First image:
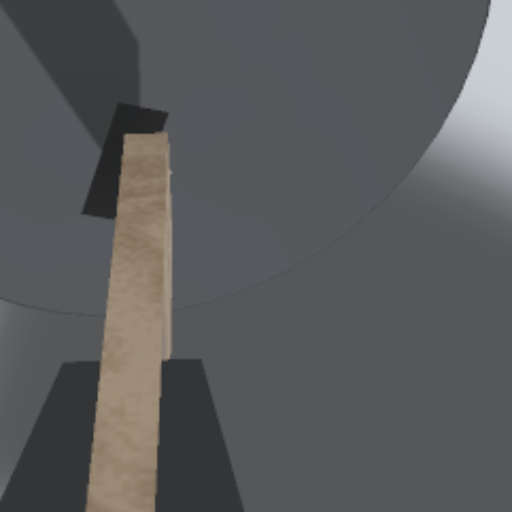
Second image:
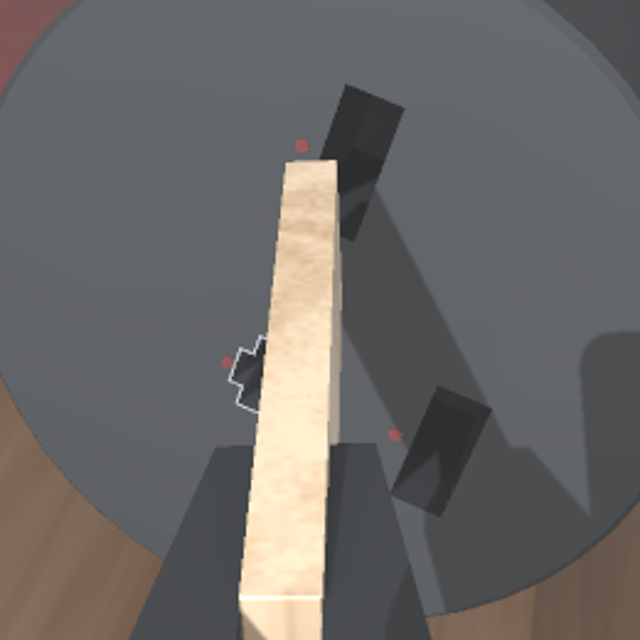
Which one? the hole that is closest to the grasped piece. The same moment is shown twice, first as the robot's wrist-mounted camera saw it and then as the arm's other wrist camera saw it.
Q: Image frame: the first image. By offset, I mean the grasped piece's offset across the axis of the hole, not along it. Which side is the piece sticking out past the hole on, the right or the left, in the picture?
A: right
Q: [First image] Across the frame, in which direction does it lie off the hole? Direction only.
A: right
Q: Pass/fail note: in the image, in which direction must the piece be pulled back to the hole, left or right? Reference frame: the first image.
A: Left
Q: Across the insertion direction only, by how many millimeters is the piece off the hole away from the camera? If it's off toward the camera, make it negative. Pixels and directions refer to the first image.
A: -3 mm
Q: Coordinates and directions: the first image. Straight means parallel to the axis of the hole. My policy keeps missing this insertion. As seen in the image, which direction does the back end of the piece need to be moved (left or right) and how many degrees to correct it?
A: Right, 11 degrees
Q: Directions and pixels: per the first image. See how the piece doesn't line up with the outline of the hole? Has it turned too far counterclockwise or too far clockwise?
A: counterclockwise
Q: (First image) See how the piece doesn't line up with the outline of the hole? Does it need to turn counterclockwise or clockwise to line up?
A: clockwise
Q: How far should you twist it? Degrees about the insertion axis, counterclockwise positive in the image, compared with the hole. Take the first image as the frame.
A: -21
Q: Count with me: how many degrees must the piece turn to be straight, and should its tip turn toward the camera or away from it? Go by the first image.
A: 9 degrees, toward the camera.
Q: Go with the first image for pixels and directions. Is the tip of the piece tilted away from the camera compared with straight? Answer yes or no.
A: yes
